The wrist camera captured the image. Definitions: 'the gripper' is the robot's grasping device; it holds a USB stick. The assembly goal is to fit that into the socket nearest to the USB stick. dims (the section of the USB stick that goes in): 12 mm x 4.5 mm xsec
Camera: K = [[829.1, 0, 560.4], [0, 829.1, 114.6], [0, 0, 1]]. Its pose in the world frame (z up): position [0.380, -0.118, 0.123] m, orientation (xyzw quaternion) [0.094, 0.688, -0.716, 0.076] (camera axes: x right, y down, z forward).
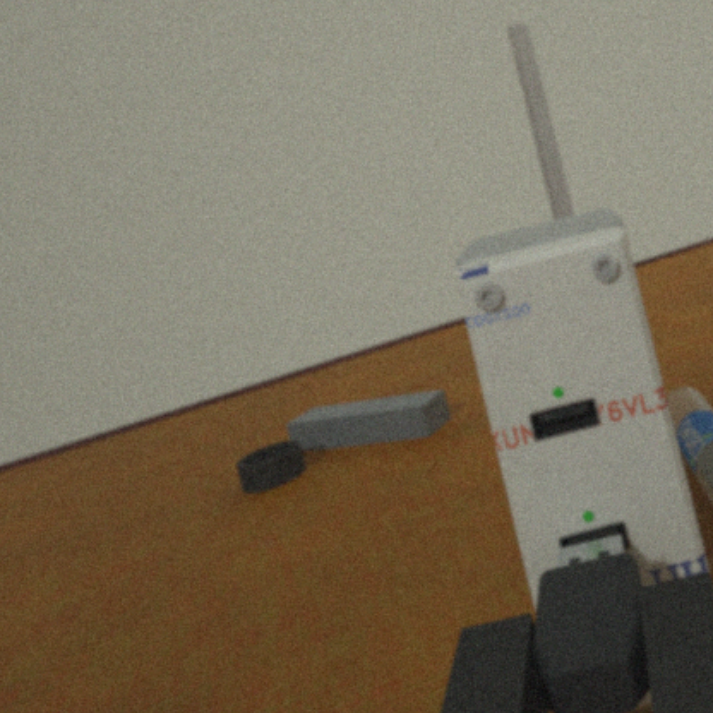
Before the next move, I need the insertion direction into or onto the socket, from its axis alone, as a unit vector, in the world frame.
[0.00, -1.00, 0.00]
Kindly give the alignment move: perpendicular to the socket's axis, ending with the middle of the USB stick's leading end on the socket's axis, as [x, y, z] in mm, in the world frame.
[-0.8, 0.0, 0.3]
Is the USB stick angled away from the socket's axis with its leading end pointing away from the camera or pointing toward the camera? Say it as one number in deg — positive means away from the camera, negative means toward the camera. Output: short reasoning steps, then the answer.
If it were straight, the USB stick would be seen about 26° from end-on
It's seen about 27° from end-on
Its rear end leans 27 - 26 = 1° away from the camera, so its leading end points toward the camera
=> -1
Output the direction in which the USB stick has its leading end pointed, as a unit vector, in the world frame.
[-0.06, -1.00, 0.01]
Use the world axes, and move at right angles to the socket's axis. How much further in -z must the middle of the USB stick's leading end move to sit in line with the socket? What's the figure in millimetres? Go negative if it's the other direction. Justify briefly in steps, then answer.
Move right ≈ 0.8 mm, along [-0.99, 0.00, -0.12]
Move away from the camera ≈ -0.4 mm, along [0.12, 0.00, -0.99]
z: 0.8 × -0.12 + -0.4 × -0.99 = 0.3 mm
=> -0.3
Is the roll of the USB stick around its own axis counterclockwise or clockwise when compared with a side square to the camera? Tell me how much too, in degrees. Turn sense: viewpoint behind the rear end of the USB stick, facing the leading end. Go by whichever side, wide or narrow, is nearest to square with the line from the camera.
13 degrees counterclockwise
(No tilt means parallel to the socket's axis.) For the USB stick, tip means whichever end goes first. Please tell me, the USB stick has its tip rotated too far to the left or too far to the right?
Too far to the right.
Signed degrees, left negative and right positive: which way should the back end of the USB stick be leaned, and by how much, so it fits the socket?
+3°
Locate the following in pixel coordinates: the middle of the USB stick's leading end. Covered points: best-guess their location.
[592, 553]
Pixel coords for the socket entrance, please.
[594, 543]
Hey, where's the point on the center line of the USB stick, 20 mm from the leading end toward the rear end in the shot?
[593, 617]
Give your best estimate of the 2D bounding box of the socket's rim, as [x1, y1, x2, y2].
[560, 522, 629, 564]
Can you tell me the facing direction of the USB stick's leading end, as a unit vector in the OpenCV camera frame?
[0.03, 0.01, 1.00]
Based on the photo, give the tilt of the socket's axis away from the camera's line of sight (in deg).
25
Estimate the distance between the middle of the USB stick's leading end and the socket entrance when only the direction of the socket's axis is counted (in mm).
2.8
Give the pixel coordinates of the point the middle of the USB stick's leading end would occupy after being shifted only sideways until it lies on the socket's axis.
[595, 550]
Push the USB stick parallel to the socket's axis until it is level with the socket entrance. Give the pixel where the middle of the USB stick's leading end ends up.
[591, 546]
